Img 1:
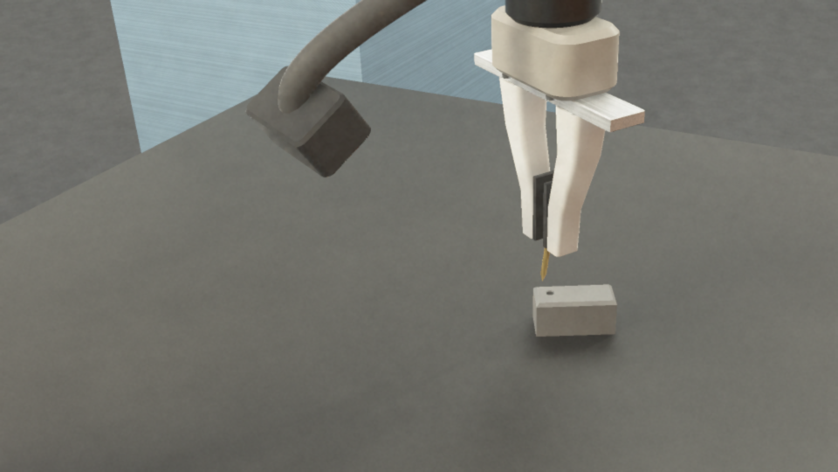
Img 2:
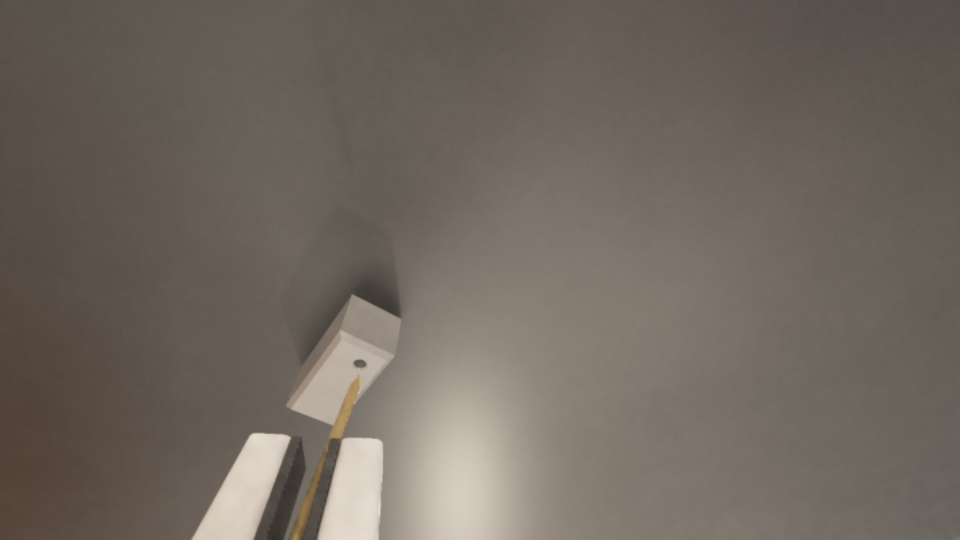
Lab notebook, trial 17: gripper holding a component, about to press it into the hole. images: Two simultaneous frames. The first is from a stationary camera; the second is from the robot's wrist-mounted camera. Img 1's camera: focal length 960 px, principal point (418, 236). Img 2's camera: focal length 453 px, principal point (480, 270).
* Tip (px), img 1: (542, 280)
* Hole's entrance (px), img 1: (550, 292)
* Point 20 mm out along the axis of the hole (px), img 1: (550, 257)
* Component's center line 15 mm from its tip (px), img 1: (546, 255)
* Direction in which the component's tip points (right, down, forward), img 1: [-0.06, 0.84, 0.54]
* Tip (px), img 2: (359, 375)
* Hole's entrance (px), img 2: (359, 364)
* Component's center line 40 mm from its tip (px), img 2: (302, 521)
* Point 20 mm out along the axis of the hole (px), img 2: (345, 419)
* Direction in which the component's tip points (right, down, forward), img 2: [0.09, -0.59, 0.80]
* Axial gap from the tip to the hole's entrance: 7.5 mm
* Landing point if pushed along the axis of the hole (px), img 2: (364, 356)
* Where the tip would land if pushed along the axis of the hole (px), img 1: (542, 293)
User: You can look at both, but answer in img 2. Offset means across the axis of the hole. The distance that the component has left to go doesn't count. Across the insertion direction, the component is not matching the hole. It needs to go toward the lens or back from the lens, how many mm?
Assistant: Back from the lens, 4.0 mm.
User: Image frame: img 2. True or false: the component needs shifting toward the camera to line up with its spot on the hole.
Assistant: False
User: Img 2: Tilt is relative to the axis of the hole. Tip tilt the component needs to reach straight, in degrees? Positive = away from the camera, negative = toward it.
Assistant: +5.0°
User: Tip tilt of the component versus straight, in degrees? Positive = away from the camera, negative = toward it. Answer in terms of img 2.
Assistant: -5.0°
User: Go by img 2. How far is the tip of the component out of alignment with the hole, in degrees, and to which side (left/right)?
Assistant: 5.7 degrees, right
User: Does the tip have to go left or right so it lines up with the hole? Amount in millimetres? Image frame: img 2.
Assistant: Left, 0.5 mm
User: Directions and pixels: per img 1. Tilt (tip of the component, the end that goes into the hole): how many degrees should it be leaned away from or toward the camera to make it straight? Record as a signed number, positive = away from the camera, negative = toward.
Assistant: -3.2°
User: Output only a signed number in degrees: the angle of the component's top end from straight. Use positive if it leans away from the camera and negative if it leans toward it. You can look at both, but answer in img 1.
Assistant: -3.2
